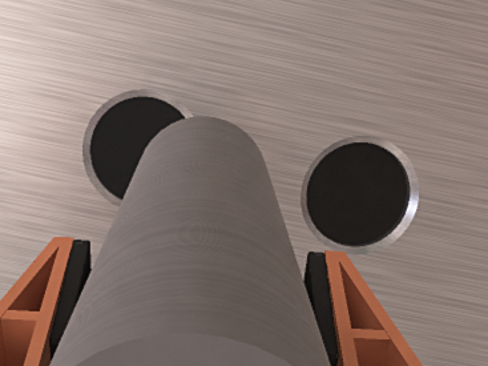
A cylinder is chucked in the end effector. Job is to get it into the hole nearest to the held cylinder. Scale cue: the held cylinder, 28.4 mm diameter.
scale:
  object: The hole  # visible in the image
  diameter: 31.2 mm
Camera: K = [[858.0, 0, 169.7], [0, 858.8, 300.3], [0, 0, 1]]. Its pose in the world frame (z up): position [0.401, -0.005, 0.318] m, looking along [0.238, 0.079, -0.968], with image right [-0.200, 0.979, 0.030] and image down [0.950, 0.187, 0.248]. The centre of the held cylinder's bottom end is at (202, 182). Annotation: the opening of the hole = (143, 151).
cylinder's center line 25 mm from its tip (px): (200, 209)
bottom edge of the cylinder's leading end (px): (201, 245)
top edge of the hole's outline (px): (142, 96)
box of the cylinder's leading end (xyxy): [136, 116, 267, 245]
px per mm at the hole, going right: 3.5
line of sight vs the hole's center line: 5 degrees
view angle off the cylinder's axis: 12 degrees
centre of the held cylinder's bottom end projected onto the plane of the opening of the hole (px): (187, 156)
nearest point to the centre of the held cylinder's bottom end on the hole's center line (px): (143, 176)
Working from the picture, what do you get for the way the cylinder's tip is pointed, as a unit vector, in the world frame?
[-0.10, 0.06, -0.99]
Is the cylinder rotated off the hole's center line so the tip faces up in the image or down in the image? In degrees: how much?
5 degrees up
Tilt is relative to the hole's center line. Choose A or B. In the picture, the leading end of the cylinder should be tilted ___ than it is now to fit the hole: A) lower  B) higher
A
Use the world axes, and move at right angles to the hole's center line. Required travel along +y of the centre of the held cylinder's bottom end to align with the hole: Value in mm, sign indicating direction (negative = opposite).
-13
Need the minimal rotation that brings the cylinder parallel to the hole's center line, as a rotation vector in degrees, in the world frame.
[-3, -6, 0]
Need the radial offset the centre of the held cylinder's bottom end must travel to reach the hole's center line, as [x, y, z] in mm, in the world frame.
[1.1, -12.7, 0.0]
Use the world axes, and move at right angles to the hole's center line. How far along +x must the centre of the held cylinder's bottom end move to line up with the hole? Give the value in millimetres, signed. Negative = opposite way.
1
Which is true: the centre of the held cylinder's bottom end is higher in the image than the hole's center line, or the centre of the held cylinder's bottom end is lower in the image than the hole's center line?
lower
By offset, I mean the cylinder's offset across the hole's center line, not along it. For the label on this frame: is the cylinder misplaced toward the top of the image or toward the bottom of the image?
Bottom
